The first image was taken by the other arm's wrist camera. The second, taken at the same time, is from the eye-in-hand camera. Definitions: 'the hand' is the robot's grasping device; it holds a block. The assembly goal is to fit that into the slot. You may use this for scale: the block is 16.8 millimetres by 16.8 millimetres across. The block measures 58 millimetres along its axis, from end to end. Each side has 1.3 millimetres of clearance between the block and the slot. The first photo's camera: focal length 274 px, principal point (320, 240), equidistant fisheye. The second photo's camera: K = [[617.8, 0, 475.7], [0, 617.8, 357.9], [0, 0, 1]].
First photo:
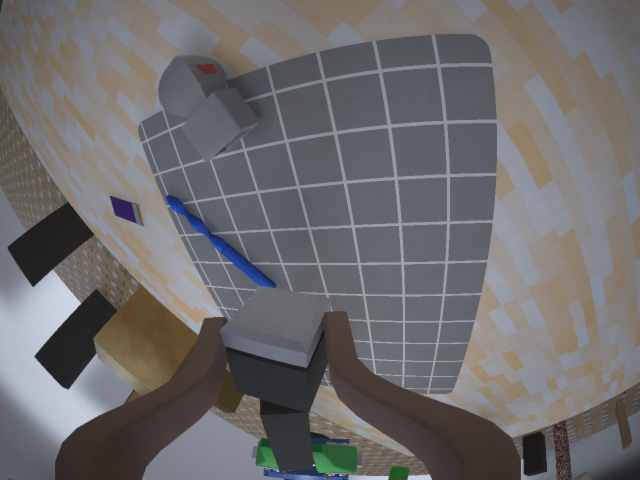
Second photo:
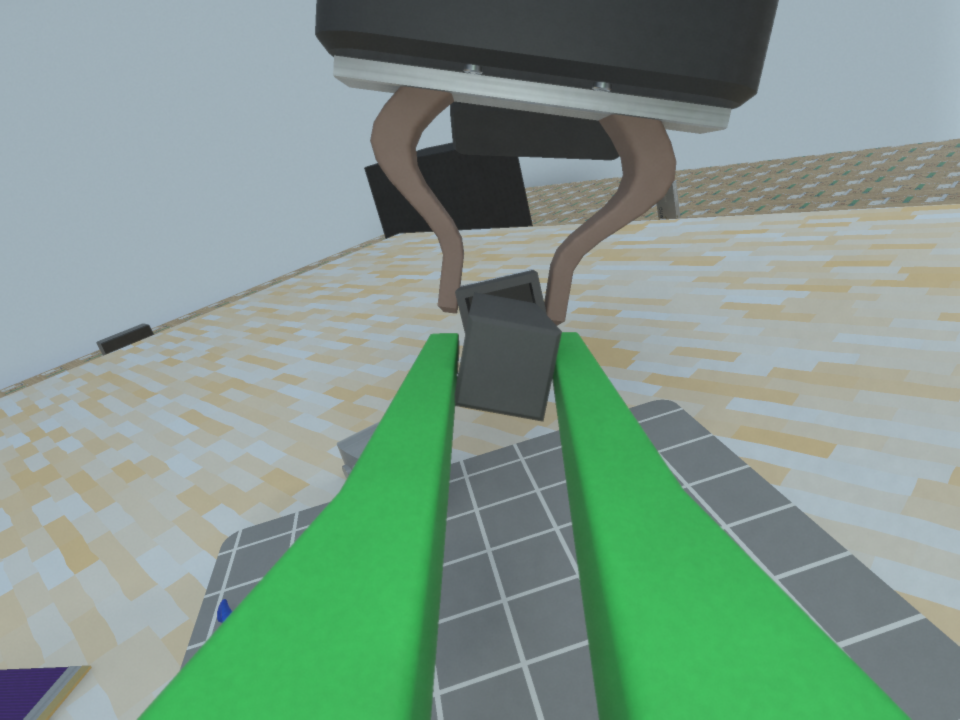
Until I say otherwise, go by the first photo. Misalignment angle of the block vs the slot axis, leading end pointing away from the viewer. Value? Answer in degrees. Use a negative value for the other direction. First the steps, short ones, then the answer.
Leading end at (282, 394)
50 mm back along its center line: (293, 450)
If it were straight, that would be at (292, 449)
The difference has a component of 0.6 px toward the viewer
At about 1.7 px/mm, that's 0.6 / 1.7 = 0.4 mm
Its back end leans asin(0.4 / 50) = 0° that way
So: 0
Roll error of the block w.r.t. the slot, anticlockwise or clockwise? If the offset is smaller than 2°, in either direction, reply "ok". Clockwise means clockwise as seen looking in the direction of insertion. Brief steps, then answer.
Across its leading end, its midline runs from (262, 395) to (303, 392)
Matched to the slot, that would run from (263, 388) to (302, 399)
So it's rolled about 24° clockwise
So: Clockwise
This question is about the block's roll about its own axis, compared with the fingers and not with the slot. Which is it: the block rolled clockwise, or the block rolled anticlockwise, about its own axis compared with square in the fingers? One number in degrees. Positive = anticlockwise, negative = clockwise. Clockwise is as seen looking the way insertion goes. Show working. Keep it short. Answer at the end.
Across its leading end, its midline runs from (262, 395) to (303, 392)
Square in the fingers, that would run from (262, 392) to (303, 395)
So it's rolled about 11° clockwise
So: -11
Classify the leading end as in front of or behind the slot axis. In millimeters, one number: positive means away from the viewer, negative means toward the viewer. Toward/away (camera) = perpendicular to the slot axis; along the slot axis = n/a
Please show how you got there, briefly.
Leading end at (282, 394), slot at (285, 375)
Gap along the axis ≈ 11.0 mm
Pushed straight in, it lands at (279, 375)
Its miss has a component of 1.0 px away from the viewer
Scale that way ≈ 2.19 px/mm
Offset = 1.0 / 2.19 = 0.5 mm
So: +0.5
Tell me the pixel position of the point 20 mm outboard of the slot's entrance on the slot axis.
(289, 407)
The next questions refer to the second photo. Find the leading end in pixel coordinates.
(499, 328)
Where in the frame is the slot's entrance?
(505, 323)
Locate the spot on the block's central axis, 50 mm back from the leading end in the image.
(505, 361)
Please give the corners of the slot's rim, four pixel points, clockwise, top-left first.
(464, 298), (531, 282), (545, 348), (480, 362)
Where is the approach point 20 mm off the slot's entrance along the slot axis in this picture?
(506, 332)
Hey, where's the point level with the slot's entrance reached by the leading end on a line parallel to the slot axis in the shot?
(499, 323)
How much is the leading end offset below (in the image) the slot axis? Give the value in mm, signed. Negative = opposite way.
0.0
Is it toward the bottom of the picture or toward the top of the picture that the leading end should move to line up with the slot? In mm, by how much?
0.0 mm
